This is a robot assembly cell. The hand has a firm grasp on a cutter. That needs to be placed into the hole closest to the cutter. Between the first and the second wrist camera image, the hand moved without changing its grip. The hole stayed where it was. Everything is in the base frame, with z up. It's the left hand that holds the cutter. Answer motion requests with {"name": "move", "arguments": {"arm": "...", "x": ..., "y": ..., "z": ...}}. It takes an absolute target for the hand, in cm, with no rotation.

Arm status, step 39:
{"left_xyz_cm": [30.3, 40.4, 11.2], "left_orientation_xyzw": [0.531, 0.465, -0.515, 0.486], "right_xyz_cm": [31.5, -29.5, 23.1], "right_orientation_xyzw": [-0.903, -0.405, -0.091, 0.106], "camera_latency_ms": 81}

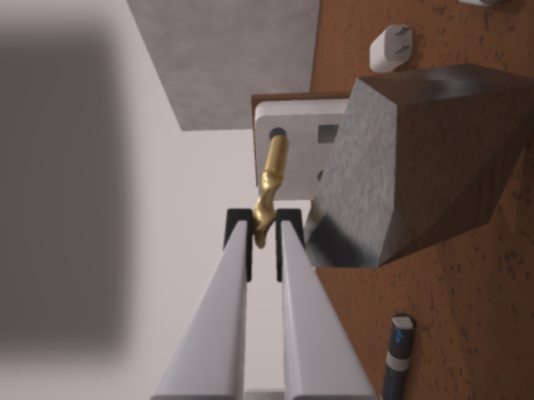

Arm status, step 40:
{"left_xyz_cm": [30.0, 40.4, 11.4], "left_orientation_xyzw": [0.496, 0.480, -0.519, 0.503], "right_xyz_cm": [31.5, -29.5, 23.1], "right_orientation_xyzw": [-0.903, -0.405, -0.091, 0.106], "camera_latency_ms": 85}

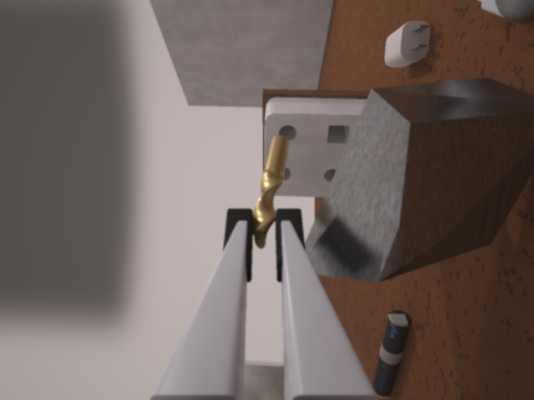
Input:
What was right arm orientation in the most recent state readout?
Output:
[-0.903, -0.405, -0.091, 0.106]
